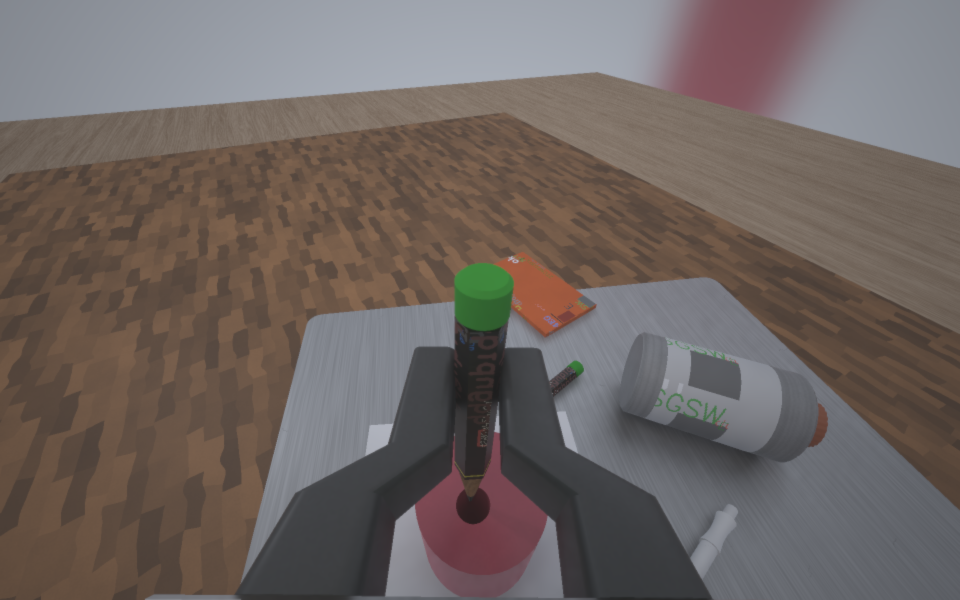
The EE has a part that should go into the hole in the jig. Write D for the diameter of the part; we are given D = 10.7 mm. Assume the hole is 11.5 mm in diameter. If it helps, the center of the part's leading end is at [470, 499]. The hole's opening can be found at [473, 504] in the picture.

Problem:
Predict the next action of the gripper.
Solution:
Swing the part's tail end 3.4 degrees nearer to the camera, pivoting on its lower end. Shift the part 1.0 mm to the right and 1.4 mm nearer to the camera. Then slide it straight in.
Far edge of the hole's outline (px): [473, 486]
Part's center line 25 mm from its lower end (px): [472, 463]
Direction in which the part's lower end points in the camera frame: [-0.05, 0.78, 0.62]

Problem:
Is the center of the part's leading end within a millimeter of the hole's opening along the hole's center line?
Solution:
Yes
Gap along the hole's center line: 0.2 mm
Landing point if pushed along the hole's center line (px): [470, 500]
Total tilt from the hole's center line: 3.5 degrees
